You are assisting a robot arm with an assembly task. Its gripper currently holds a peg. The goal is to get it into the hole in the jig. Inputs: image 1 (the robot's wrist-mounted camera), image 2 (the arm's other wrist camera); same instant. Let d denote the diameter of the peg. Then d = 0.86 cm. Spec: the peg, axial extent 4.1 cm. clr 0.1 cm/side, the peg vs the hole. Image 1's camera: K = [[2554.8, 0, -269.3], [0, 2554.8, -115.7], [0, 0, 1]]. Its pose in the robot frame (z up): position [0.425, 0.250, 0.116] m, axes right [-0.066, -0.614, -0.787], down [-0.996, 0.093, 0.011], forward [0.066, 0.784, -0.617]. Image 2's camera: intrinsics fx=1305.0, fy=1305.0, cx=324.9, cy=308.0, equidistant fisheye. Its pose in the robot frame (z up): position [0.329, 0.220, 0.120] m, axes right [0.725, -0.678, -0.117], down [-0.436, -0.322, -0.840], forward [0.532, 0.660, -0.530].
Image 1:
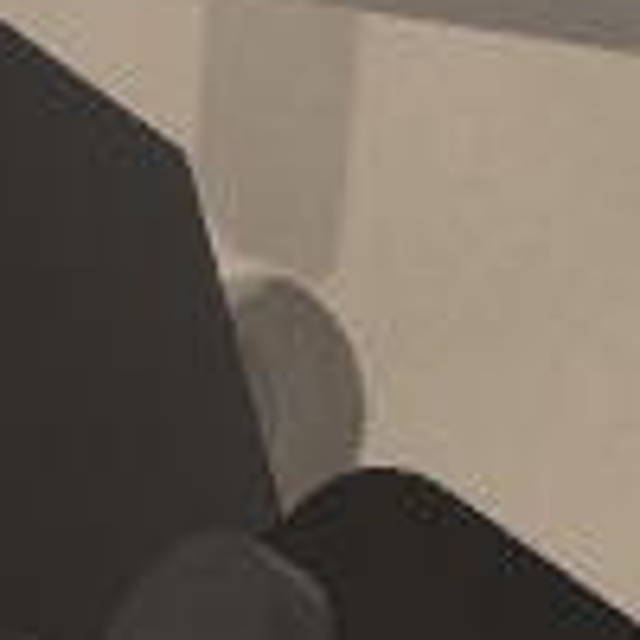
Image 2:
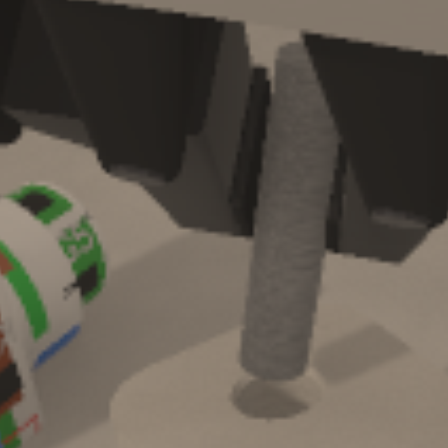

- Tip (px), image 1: (191,406)
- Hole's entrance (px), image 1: (258,391)
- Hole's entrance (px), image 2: (278,390)
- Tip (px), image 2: (273,360)
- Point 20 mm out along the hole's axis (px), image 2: (255,253)
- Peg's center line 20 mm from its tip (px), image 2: (292,221)
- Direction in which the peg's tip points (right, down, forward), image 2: [-0.13, 0.83, 0.55]
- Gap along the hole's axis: 4.6 mm
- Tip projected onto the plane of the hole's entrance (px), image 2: (278,390)
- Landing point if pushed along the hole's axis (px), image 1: (259,392)

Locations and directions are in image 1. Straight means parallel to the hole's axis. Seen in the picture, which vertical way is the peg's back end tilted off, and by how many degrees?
Up, 7°

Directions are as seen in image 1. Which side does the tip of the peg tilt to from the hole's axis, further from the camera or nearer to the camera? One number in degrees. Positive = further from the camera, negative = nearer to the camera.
+13
